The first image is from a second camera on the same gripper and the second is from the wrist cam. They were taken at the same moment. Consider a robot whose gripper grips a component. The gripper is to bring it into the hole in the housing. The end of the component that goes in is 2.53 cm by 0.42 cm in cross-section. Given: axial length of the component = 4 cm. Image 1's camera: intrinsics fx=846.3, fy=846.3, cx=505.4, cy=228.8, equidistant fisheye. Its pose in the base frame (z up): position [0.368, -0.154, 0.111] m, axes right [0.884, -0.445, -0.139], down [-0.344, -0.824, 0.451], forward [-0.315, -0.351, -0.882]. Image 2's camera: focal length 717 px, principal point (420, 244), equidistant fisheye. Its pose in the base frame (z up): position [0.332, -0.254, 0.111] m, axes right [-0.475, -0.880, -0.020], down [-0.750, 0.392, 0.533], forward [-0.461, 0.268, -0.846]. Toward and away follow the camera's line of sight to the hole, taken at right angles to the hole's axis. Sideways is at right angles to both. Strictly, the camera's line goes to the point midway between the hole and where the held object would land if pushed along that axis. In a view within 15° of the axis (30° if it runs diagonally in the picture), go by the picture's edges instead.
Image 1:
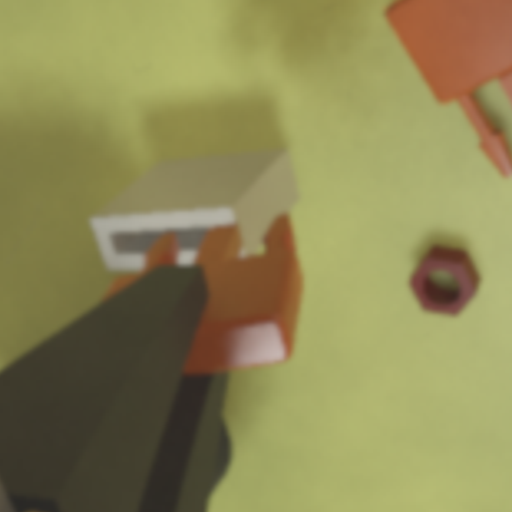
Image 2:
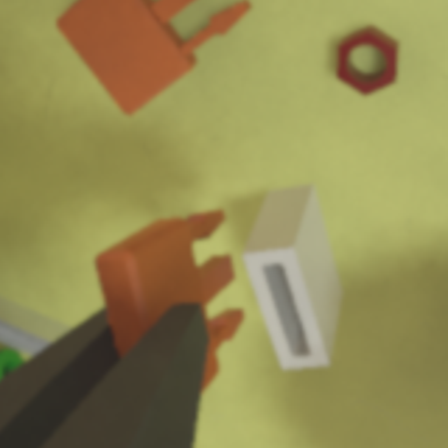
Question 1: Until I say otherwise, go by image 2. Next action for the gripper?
Tilt the component's rear end 11° right and 13° away from the camera, pivoting on its tip. Shift the component 15.5 mm right and 14.5 mm away from the camera. Then slide it straight in.
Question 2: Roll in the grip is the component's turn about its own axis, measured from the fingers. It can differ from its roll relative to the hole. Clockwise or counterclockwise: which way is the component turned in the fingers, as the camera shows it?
counterclockwise
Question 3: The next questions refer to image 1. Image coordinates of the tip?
(226, 234)
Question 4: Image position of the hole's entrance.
(165, 240)
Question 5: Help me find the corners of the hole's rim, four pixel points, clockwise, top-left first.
(108, 232), (220, 225), (227, 249), (115, 255)
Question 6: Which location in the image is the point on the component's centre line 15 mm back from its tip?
(210, 273)
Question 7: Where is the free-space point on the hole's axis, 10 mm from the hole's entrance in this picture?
(140, 266)
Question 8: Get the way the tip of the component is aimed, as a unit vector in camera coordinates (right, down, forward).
[-0.14, -0.38, 0.92]
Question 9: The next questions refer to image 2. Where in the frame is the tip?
(224, 265)
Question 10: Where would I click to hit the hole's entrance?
(287, 312)
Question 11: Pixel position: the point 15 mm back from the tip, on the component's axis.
(195, 291)
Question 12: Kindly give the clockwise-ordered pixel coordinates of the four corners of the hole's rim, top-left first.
(260, 265), (282, 262), (312, 355), (292, 357)
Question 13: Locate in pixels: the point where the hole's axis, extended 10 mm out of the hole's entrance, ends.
(279, 341)
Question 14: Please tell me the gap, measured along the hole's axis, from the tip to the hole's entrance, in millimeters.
10.6 mm
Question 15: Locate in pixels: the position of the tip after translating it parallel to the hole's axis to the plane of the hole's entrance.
(237, 237)
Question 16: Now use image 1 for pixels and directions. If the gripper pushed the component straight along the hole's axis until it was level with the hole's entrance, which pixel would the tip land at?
(251, 207)
